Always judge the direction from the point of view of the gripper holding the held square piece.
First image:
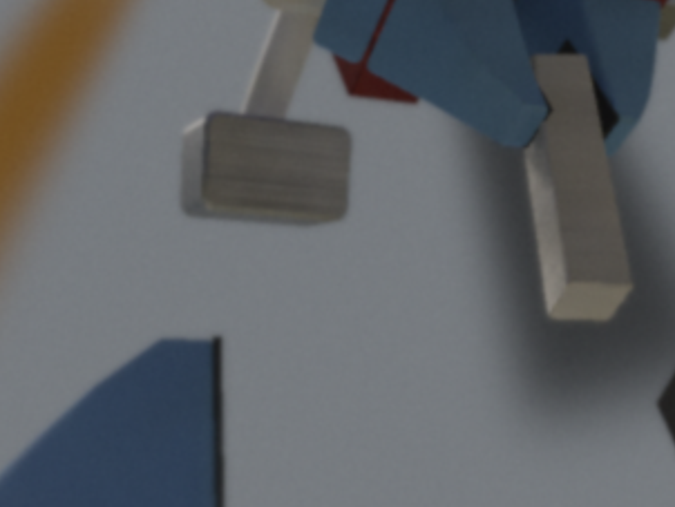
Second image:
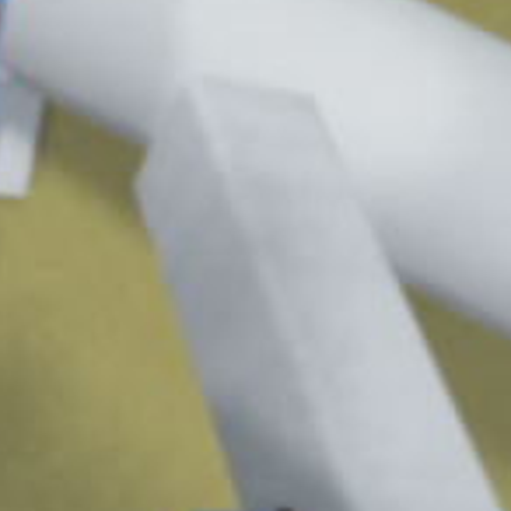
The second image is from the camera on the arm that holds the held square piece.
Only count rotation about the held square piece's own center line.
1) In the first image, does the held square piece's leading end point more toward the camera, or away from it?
toward
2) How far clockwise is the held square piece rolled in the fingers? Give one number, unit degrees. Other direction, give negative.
18
